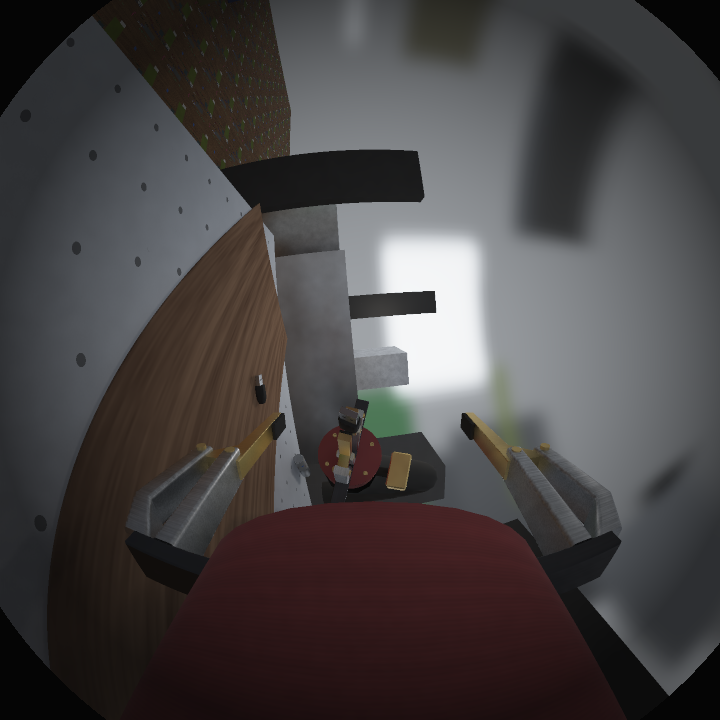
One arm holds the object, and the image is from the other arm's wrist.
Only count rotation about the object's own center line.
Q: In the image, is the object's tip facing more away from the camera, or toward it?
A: toward
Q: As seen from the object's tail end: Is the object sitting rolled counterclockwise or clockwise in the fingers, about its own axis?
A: counterclockwise
